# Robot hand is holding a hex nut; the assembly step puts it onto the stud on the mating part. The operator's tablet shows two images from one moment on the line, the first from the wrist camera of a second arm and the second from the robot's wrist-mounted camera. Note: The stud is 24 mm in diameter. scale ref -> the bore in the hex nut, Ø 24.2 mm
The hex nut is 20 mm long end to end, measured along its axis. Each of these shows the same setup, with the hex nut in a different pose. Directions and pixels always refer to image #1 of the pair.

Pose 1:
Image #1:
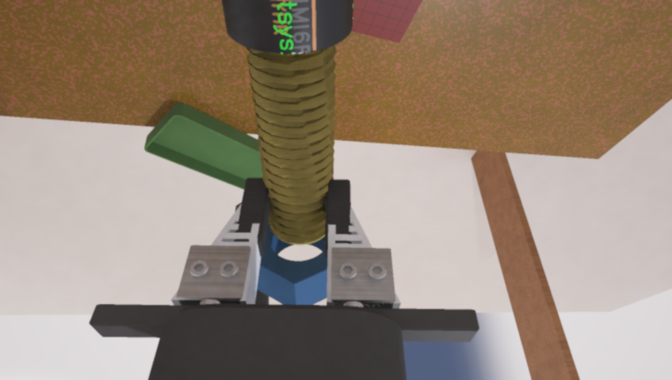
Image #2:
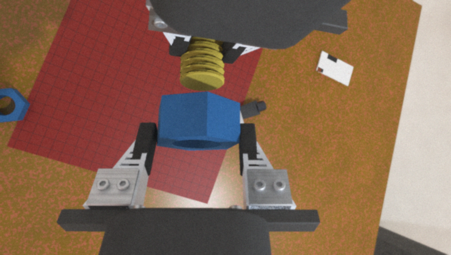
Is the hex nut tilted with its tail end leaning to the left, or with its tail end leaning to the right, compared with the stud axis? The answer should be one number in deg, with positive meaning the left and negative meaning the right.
0.3

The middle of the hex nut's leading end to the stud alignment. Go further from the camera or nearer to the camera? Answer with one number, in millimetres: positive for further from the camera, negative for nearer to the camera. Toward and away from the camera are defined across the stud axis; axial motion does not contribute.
-2.9

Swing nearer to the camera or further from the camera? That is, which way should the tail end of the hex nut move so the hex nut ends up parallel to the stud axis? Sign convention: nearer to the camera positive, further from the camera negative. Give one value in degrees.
0.6

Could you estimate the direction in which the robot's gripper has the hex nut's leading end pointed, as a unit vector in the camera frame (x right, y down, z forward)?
[0.03, -0.72, -0.70]

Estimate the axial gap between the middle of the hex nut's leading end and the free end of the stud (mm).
11.6 mm

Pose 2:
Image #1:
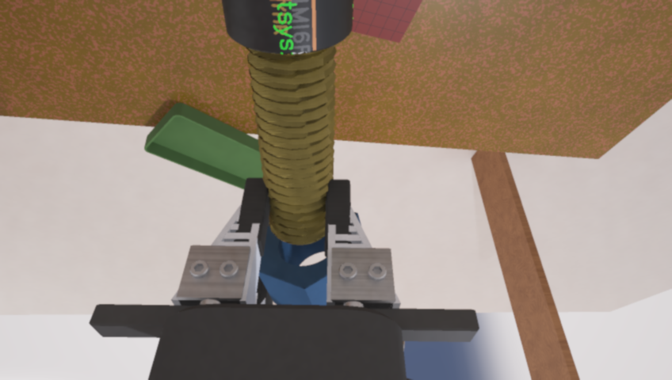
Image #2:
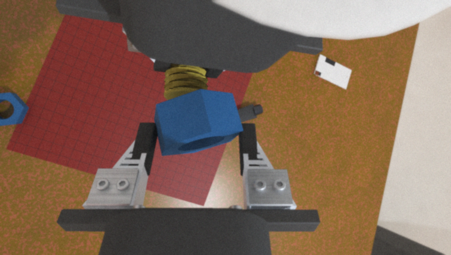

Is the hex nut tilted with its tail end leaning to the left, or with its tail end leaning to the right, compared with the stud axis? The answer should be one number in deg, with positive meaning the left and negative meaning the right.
-14.1

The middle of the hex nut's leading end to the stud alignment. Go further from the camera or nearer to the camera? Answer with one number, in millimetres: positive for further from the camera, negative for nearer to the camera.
4.5

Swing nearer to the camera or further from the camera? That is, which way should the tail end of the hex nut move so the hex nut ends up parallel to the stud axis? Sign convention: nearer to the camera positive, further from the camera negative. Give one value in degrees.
-5.5

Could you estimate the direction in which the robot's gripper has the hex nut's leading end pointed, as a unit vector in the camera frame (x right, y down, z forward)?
[-0.23, -0.75, -0.62]

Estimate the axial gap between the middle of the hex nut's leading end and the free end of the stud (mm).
5.7 mm

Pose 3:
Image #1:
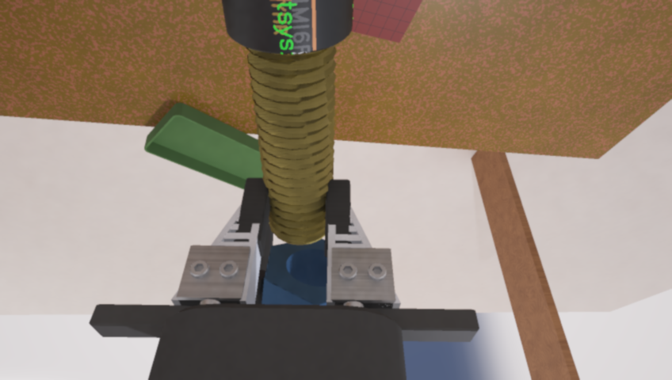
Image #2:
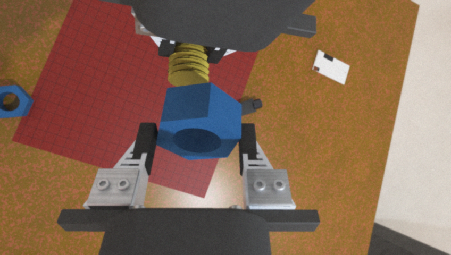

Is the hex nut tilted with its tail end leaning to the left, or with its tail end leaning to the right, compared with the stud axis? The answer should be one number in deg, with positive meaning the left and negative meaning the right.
9.0

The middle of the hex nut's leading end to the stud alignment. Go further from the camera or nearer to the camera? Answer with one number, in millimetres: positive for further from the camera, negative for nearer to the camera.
8.0

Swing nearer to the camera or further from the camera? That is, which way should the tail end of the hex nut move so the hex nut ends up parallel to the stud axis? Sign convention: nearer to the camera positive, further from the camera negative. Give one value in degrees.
-17.5

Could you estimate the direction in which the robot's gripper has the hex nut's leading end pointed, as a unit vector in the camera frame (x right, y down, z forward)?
[0.15, -0.89, -0.43]

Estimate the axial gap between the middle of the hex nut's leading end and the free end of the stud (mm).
17.6 mm

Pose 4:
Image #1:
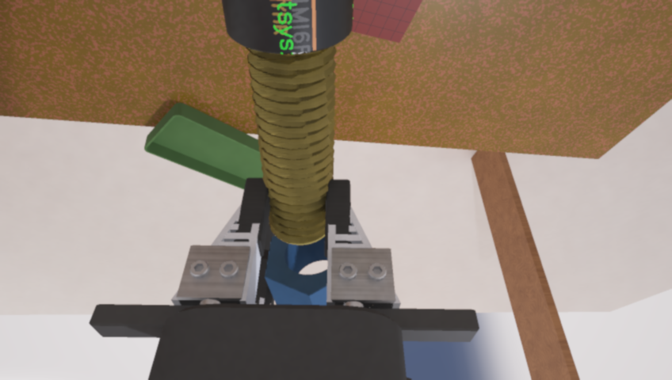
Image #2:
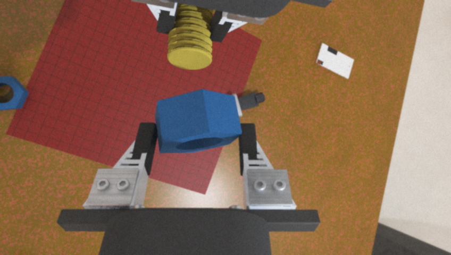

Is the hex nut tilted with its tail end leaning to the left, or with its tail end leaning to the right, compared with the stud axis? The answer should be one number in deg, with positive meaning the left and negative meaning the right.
-9.5

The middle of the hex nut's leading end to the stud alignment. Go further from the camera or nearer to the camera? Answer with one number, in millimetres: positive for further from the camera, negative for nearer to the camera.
-3.9

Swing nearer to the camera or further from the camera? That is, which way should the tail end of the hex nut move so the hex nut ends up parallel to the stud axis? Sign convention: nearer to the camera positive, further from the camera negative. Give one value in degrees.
-4.5

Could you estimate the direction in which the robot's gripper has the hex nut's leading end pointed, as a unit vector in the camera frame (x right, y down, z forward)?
[-0.15, -0.76, -0.64]

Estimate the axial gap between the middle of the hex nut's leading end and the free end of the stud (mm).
23.3 mm

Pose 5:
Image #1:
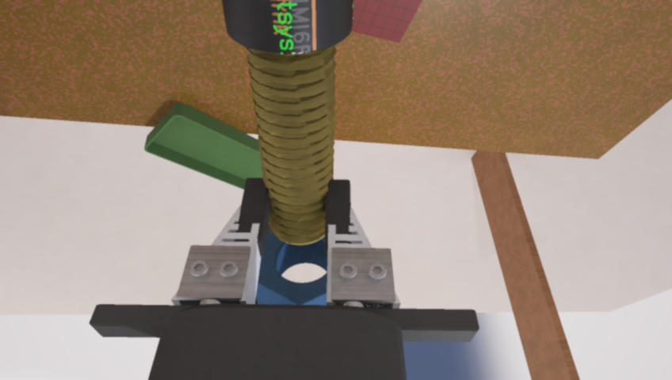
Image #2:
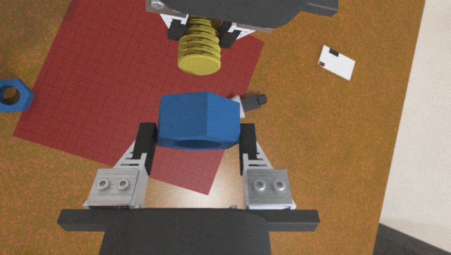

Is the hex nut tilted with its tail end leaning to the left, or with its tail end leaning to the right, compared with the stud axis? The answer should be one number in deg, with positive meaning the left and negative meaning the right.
0.0

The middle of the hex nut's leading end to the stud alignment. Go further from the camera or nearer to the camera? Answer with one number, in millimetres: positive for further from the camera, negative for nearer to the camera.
0.0

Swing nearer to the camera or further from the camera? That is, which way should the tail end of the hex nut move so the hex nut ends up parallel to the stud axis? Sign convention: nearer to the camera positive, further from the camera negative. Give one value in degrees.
0.0

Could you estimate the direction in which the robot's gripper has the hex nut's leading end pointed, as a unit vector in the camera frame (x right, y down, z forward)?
[0.02, -0.72, -0.69]

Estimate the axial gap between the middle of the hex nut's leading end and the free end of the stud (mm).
22.0 mm
